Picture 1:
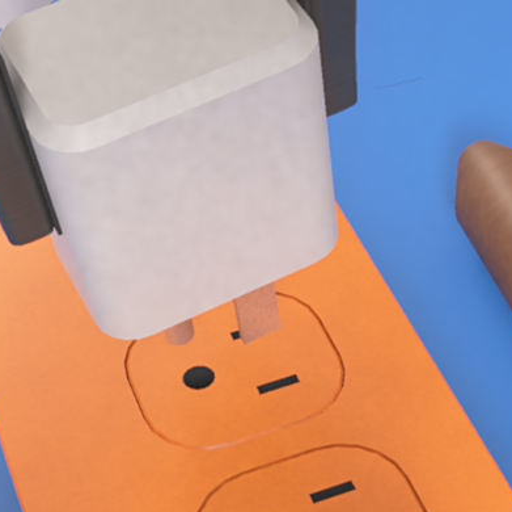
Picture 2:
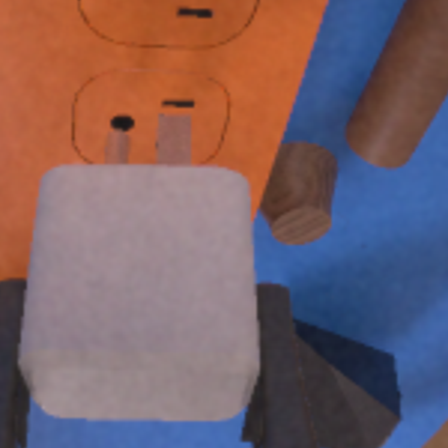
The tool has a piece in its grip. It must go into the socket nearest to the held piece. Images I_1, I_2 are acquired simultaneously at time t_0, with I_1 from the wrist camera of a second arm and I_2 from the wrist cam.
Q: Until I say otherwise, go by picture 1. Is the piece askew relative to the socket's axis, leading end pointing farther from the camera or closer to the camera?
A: Farther
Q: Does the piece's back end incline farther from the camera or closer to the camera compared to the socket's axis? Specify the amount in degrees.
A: 4.5° closer
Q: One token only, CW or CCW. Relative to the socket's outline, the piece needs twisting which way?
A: CW
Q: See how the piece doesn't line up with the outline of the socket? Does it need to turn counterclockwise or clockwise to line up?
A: clockwise
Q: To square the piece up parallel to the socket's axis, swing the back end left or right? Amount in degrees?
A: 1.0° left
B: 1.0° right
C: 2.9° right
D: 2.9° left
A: C
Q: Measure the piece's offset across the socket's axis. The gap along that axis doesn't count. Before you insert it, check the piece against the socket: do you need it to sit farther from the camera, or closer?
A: Closer
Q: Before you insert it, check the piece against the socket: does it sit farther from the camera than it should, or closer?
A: Farther
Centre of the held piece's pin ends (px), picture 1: x=214, y=320
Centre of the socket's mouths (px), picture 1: x=233, y=366
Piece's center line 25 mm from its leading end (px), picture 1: x=188, y=204
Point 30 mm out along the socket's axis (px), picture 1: x=214, y=220
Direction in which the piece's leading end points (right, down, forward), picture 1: [0.08, 0.54, 0.84]
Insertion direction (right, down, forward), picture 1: [0.04, 0.61, 0.79]
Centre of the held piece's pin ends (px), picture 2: x=147, y=136
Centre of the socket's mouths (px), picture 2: x=150, y=124
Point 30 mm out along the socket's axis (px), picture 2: x=157, y=238
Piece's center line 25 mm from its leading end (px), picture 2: x=143, y=241
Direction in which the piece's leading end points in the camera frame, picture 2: [-0.02, -0.86, 0.51]
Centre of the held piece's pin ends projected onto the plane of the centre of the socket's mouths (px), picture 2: x=146, y=111
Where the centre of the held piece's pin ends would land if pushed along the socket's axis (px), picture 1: x=218, y=353
